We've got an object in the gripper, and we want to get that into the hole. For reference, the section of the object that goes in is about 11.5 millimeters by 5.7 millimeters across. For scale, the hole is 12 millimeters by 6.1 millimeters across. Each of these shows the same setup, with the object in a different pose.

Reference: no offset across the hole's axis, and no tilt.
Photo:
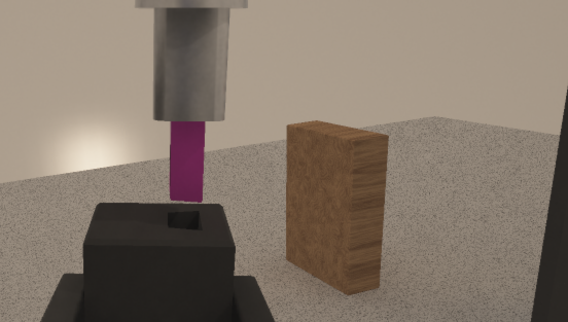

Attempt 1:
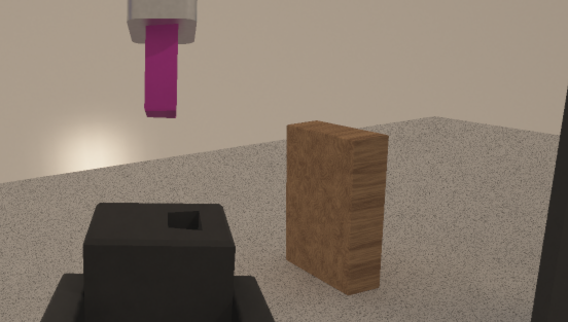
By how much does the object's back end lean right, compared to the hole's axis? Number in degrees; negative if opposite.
0
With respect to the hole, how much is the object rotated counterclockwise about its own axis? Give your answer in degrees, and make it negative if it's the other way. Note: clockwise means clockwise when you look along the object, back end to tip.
-1
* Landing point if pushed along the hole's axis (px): (159, 213)
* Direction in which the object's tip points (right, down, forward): [-0.02, 1.00, 0.08]

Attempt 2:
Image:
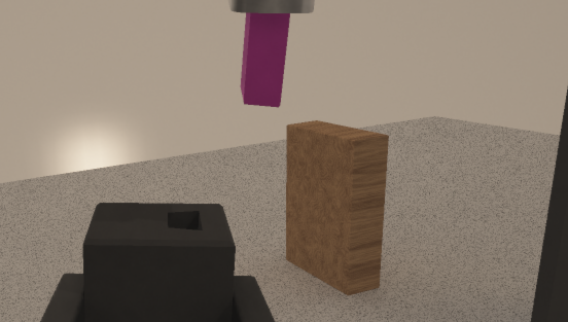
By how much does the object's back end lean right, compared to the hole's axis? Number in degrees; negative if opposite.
1
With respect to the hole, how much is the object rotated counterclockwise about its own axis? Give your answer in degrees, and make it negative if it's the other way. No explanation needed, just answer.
-3
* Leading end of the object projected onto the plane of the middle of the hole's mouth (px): (250, 228)
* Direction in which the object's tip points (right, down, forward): [0.00, 0.87, 0.50]

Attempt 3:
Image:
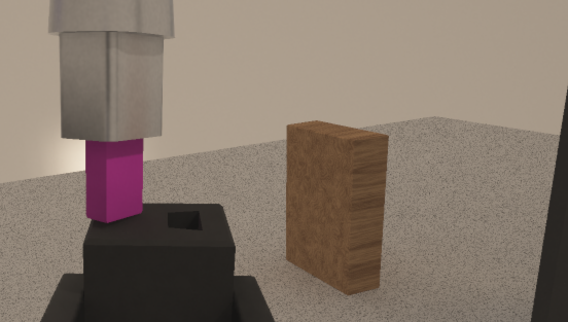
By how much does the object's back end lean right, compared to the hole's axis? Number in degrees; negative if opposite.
1
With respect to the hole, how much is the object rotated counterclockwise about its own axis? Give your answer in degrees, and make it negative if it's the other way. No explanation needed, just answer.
-32
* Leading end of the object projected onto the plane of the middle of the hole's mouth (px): (112, 219)
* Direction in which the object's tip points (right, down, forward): [-0.01, 0.97, 0.26]

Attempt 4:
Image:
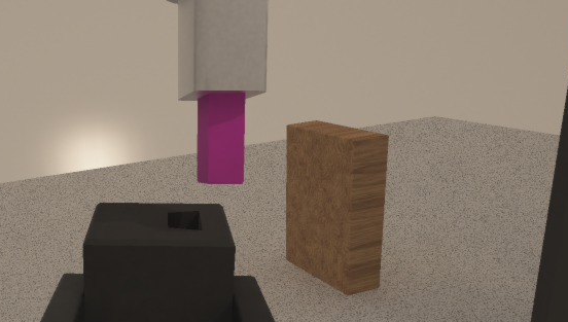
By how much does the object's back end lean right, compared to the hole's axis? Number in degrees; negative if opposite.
-2
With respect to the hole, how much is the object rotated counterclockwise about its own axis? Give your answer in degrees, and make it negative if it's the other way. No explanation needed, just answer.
9
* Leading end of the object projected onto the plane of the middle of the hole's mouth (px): (216, 230)
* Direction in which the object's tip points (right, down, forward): [0.01, 0.99, 0.14]

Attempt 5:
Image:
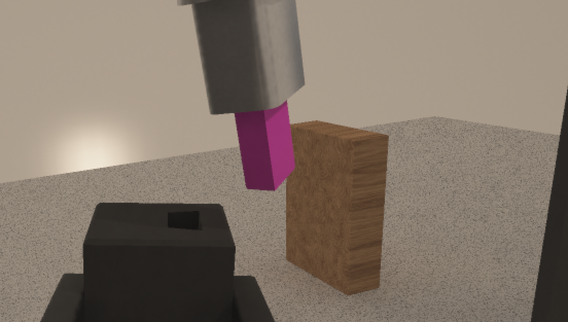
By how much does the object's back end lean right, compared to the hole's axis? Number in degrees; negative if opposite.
-12
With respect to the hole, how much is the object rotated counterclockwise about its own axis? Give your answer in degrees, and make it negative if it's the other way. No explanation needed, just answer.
-28
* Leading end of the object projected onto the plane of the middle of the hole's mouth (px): (266, 225)
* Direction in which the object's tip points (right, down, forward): [0.21, 0.90, 0.38]

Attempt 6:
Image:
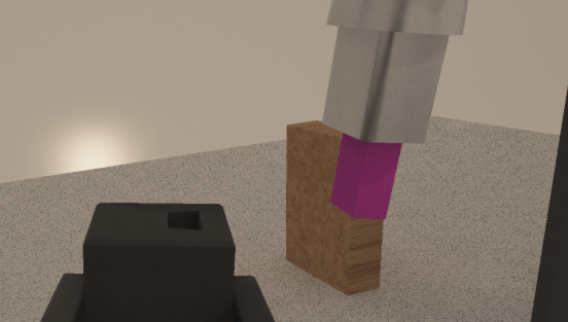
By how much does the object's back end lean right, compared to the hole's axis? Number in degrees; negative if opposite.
4
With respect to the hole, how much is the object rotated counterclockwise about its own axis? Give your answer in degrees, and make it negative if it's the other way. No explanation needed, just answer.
13
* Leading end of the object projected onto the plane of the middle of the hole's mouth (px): (353, 219)
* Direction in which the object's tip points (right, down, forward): [-0.06, 0.93, 0.37]

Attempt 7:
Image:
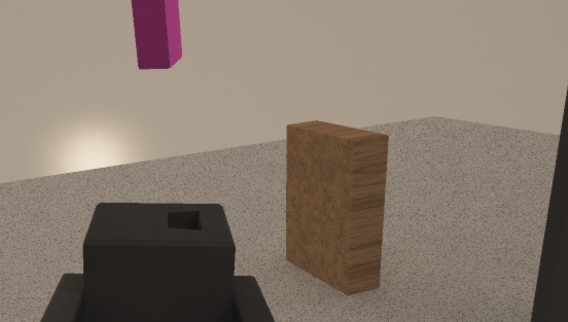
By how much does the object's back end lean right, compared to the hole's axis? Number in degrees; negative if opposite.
-6
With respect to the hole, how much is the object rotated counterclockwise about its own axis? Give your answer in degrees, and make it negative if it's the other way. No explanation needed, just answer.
-12
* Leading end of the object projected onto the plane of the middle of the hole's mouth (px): (158, 219)
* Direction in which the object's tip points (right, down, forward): [0.10, 0.90, 0.41]
